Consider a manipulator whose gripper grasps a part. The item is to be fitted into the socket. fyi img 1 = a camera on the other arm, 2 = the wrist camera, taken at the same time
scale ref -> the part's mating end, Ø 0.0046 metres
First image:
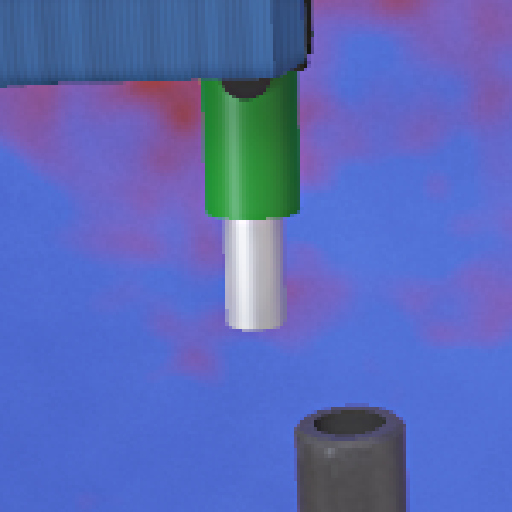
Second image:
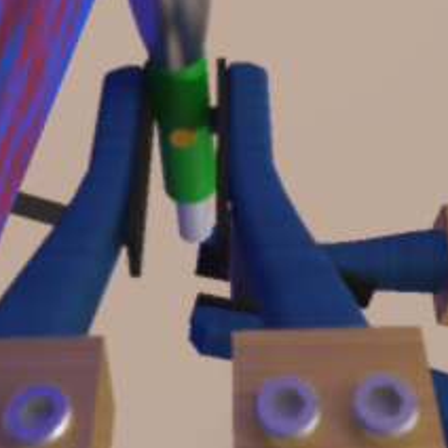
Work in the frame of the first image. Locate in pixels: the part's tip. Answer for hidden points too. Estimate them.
(256, 322)

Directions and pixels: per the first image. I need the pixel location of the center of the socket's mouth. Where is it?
(349, 422)

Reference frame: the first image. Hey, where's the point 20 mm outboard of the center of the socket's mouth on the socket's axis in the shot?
(338, 155)

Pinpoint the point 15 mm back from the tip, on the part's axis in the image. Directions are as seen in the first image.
(251, 131)

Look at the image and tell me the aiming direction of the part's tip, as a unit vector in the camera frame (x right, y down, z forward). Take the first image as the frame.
[0.00, 0.98, 0.19]

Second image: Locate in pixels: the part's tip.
(195, 230)

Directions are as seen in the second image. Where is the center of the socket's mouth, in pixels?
(253, 217)

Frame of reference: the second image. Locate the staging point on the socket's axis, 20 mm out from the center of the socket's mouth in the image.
(250, 116)

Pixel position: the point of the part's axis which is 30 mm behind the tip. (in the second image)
(177, 59)

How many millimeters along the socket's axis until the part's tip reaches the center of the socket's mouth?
6 mm

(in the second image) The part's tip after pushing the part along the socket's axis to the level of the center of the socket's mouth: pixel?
(197, 257)

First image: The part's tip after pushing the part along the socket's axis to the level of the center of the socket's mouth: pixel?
(260, 390)

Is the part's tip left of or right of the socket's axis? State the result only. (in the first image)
Left

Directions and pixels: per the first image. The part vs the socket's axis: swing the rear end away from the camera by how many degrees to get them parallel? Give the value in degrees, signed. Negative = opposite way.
-1

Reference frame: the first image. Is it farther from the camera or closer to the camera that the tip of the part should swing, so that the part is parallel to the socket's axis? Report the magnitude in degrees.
Farther, 1°

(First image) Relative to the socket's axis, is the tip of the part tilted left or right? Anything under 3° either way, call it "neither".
neither

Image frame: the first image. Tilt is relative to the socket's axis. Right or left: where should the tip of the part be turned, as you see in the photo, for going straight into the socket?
right

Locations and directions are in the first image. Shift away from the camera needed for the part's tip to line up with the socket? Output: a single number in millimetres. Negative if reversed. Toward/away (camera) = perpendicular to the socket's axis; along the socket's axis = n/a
-9

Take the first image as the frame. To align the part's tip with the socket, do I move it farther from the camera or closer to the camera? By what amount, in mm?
Closer, 9 mm

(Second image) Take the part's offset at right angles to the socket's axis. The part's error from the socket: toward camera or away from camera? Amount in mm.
Toward camera, 7 mm.

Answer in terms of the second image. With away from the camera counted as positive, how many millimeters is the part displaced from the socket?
-7 mm
